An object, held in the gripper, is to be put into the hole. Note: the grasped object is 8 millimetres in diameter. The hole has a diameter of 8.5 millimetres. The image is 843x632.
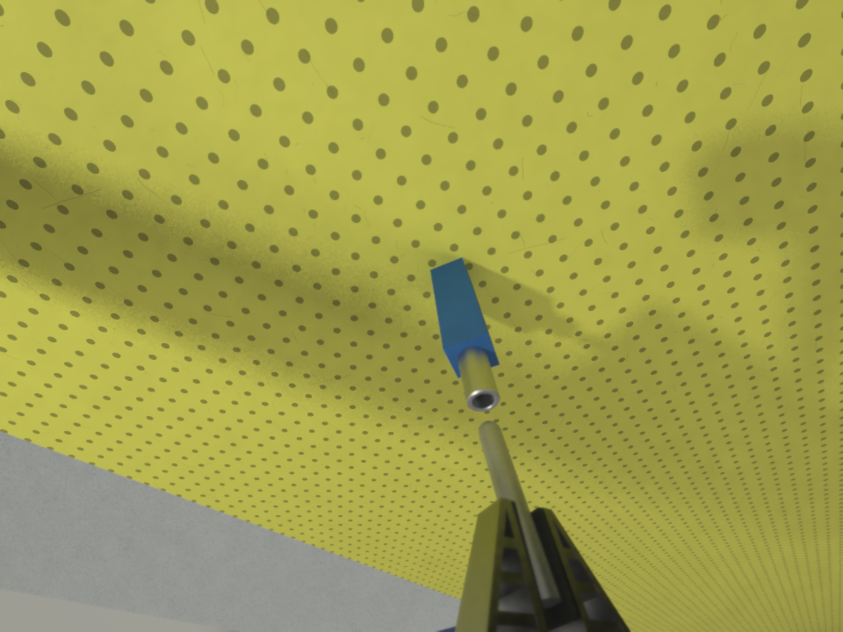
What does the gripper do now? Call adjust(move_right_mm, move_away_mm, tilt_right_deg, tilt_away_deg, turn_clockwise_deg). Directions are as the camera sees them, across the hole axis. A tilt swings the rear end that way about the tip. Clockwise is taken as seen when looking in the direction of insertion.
adjust(0.7, -0.6, -3, 1, 0)

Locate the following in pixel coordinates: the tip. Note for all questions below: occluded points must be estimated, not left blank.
(486, 423)

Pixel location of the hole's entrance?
(483, 401)

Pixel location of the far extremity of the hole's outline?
(485, 408)

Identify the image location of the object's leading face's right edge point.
(491, 421)

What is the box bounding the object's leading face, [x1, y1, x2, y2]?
[481, 419, 491, 426]

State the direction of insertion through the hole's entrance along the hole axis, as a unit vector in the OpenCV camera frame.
[-0.06, -0.59, 0.80]

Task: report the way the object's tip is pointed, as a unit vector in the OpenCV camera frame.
[-0.11, -0.57, 0.81]

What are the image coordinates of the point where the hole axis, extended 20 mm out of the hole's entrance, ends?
(496, 450)

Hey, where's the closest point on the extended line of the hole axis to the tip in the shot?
(488, 421)

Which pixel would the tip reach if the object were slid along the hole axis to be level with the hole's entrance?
(481, 403)

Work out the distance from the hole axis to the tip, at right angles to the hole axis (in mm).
1.0 mm
